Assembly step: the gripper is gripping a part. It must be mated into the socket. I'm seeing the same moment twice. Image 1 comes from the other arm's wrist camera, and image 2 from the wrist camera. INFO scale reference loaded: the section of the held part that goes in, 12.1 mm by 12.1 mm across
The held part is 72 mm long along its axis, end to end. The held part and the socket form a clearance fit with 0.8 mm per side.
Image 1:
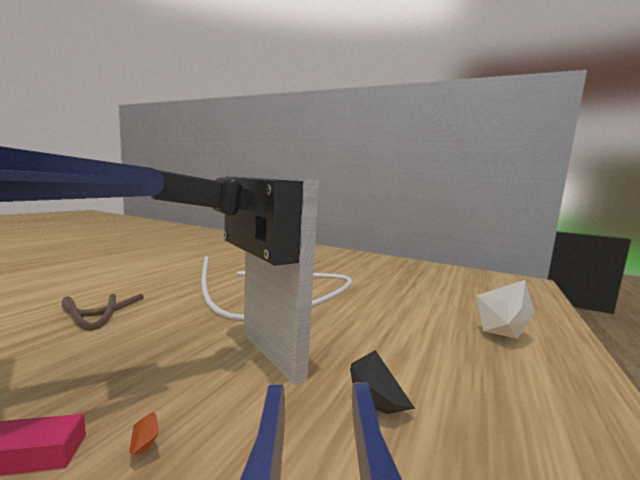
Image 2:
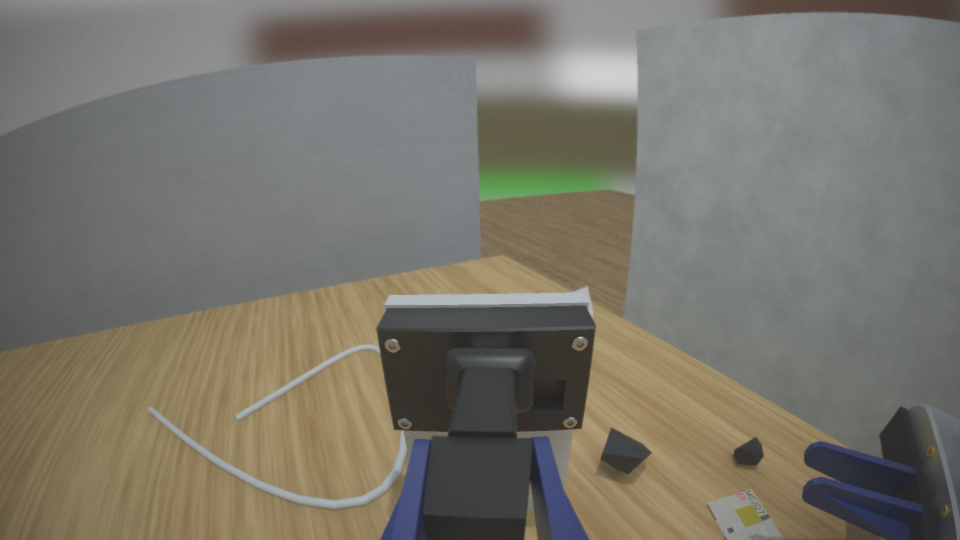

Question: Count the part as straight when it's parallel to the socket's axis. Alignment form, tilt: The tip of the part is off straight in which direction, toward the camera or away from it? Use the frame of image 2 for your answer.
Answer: The tip is off straight by 8° away from the camera.

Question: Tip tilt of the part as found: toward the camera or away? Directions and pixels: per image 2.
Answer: As found, the tip is tilted 8° away from the camera.

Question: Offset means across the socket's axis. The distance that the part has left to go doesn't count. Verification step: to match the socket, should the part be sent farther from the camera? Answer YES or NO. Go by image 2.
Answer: YES

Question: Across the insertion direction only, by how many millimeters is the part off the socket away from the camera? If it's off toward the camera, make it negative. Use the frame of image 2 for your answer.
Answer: -17.2 mm

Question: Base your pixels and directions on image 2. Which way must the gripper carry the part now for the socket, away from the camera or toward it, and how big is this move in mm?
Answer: Away from the camera, 17.2 mm.

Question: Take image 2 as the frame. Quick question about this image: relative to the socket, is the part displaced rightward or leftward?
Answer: It's displaced leftward.
